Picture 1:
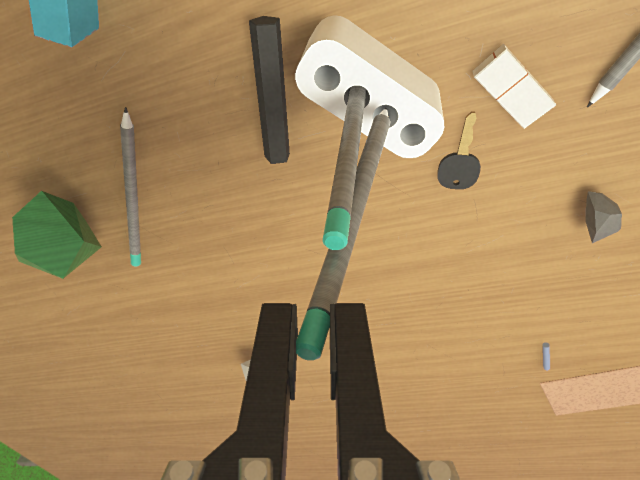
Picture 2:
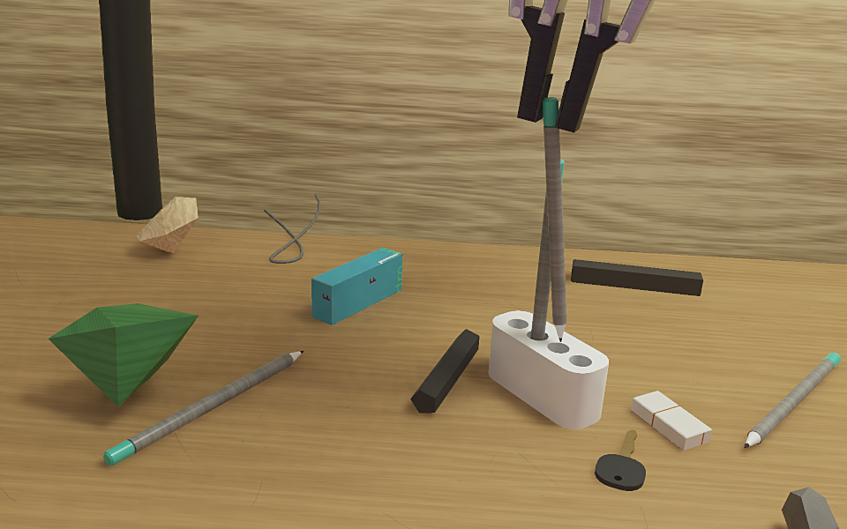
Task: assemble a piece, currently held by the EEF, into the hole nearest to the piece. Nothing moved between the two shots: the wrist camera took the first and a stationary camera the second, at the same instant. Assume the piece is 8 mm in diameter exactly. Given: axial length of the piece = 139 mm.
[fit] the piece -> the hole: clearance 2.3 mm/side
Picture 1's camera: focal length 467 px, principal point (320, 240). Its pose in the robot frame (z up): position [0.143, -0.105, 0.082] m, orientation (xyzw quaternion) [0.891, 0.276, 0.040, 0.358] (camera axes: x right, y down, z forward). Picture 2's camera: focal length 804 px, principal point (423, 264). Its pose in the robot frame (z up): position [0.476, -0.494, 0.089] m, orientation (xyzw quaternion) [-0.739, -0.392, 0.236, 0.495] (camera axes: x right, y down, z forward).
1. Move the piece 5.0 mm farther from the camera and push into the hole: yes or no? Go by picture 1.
No. Swing the piece's back end 8° right and 3° closer to the camera, pivoting on its leading end. Then make that move, and slide it straight in.
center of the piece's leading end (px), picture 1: (386, 108)
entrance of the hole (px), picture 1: (385, 116)
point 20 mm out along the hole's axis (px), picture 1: (384, 137)
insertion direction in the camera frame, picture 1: [0.13, -0.66, 0.74]
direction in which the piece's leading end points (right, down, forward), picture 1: [0.26, -0.69, 0.68]
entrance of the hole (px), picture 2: (558, 347)
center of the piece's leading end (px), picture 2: (560, 341)
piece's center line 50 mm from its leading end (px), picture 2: (557, 261)
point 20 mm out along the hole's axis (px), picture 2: (562, 316)
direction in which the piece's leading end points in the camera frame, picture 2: [0.11, 0.91, 0.40]
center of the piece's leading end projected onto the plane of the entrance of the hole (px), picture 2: (560, 343)
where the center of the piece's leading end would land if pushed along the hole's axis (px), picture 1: (386, 107)
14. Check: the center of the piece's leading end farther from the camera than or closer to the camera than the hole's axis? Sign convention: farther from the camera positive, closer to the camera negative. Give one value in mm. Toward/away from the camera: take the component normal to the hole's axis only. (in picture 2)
5.0
